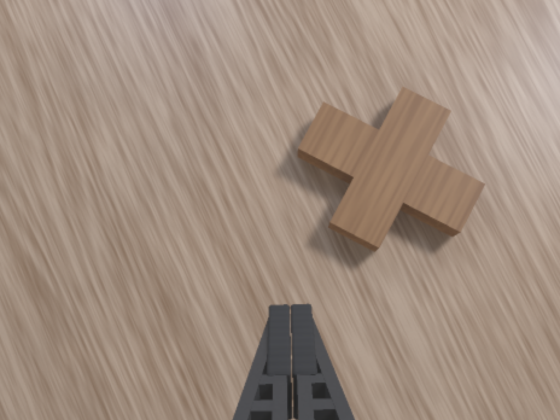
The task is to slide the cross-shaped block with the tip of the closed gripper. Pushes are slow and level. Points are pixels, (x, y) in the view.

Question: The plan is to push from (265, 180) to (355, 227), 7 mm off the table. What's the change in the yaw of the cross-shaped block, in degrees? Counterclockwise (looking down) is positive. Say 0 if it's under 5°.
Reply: 23
